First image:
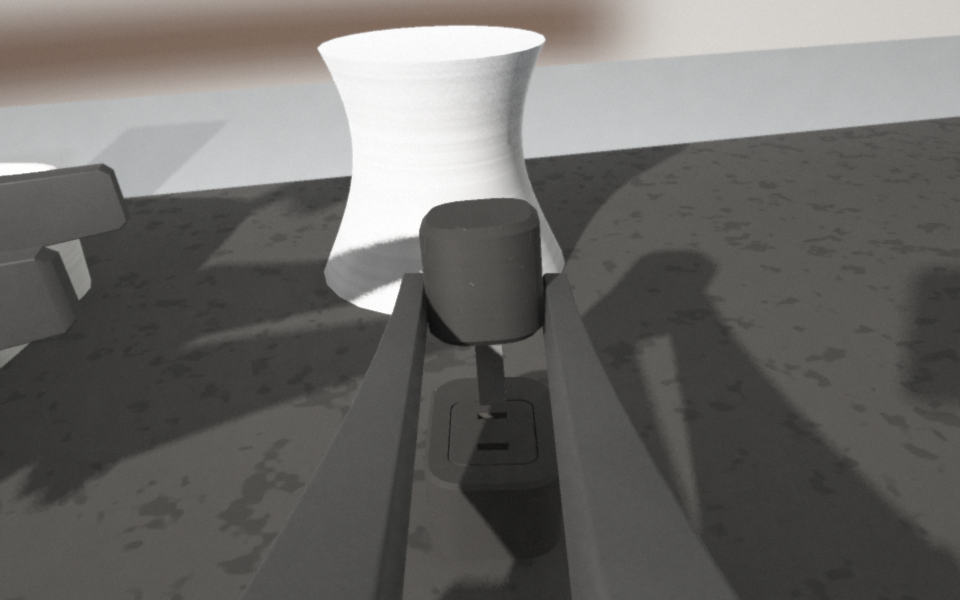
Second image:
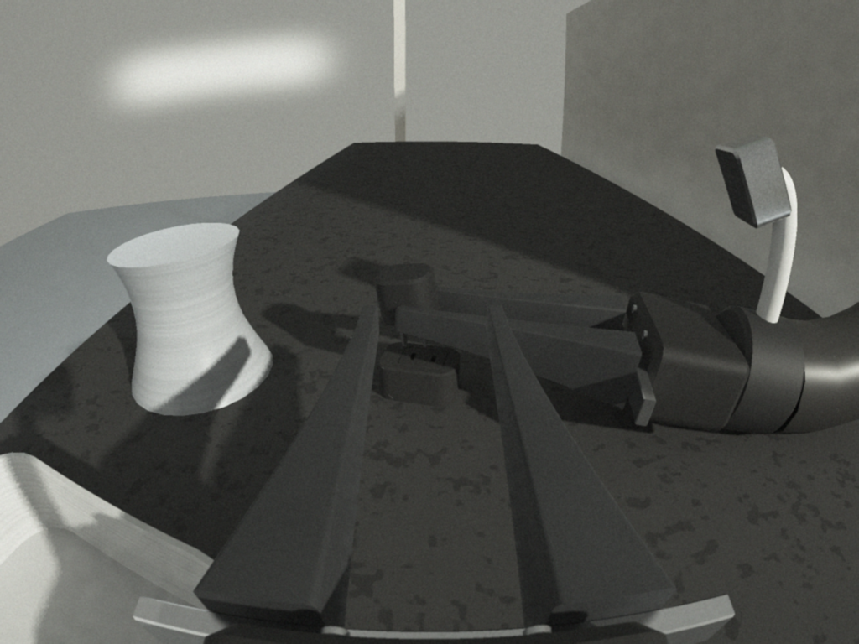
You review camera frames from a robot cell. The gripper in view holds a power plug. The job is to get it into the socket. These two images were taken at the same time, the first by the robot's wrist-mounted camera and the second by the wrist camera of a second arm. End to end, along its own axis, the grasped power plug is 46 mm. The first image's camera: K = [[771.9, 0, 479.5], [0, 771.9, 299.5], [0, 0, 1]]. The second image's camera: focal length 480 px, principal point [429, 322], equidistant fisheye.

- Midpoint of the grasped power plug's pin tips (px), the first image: [492, 392]
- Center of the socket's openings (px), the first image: [492, 430]
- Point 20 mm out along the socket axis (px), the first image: [490, 361]
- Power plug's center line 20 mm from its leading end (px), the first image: [486, 317]
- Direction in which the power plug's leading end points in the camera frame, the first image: [0.08, 0.94, 0.34]
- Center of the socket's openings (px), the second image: [423, 357]
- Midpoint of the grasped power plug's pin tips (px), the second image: [415, 344]
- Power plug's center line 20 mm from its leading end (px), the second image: [410, 313]
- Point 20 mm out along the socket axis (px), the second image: [423, 327]
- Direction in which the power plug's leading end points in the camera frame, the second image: [0.13, 0.88, 0.46]
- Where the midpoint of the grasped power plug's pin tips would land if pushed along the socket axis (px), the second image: [415, 356]
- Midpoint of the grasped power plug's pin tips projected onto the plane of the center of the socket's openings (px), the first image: [493, 419]
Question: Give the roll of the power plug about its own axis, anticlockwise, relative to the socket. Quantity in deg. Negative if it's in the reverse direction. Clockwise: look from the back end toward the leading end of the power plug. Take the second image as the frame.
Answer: 0
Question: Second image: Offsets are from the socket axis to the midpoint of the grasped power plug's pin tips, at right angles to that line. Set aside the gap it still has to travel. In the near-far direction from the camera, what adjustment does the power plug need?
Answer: Move it nearer the camera.
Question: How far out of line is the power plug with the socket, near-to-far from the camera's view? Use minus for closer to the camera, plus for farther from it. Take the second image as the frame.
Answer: +2 mm
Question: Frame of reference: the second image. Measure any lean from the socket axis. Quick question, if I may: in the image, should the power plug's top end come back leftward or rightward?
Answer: It should come back 7° rightward.
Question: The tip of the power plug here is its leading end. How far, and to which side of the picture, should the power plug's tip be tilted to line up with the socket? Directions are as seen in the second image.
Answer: 7° to the left
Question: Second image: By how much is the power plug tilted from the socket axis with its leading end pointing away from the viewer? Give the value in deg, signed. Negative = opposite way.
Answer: 1
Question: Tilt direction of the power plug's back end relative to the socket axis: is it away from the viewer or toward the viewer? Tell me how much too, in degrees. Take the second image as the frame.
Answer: 1 degree toward
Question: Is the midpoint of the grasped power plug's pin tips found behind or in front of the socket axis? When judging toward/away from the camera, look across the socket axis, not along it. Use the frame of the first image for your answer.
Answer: Behind
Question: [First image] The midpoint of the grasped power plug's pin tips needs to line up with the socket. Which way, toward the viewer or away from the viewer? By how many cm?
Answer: 0.5 cm toward
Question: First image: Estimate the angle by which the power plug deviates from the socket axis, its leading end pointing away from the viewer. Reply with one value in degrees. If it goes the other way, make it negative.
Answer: -7
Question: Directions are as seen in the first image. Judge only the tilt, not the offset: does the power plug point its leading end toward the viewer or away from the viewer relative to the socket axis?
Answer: Toward
